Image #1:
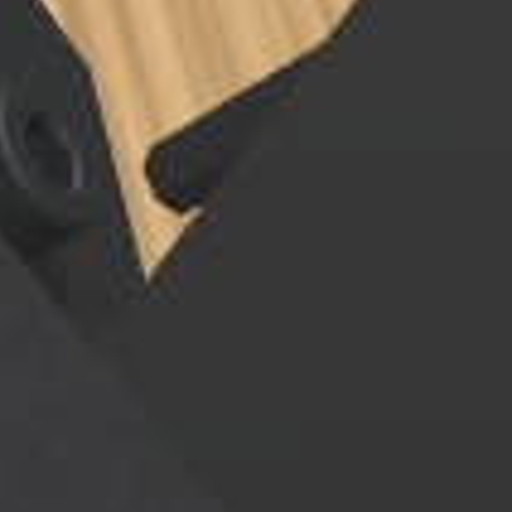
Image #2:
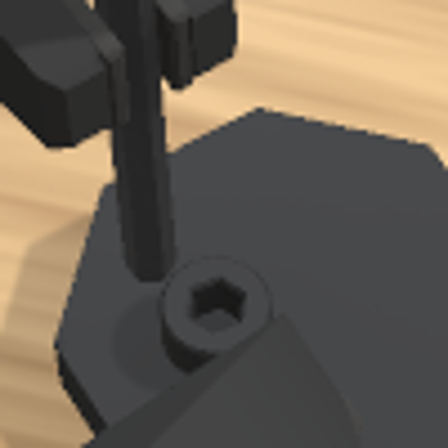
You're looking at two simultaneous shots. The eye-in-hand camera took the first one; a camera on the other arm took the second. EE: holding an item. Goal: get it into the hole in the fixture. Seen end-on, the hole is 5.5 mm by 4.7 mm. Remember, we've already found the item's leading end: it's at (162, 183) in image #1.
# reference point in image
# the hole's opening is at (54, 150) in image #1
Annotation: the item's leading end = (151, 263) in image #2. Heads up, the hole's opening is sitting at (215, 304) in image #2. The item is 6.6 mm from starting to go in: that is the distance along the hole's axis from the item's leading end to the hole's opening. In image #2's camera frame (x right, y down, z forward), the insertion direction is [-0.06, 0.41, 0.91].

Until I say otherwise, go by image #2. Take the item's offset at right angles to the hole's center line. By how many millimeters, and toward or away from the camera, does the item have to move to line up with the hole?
1.4 mm toward the camera.
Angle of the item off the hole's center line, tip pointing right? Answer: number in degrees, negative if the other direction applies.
0.3
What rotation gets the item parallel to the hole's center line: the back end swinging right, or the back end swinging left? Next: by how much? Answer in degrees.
0.3 degrees right
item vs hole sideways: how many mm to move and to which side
5.9 mm, right
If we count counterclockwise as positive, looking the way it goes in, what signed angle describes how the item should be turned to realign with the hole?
19.3°
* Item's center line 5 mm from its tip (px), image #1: (226, 145)
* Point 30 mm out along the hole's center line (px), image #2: (207, 145)
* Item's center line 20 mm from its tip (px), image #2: (139, 156)
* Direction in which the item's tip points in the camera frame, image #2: [-0.06, 0.40, 0.91]
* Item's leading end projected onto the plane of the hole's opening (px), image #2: (154, 295)
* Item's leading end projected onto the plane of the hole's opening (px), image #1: (79, 234)
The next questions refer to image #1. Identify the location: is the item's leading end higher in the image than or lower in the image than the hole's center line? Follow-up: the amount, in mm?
5.4 mm lower
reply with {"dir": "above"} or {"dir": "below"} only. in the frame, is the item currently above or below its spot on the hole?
{"dir": "below"}
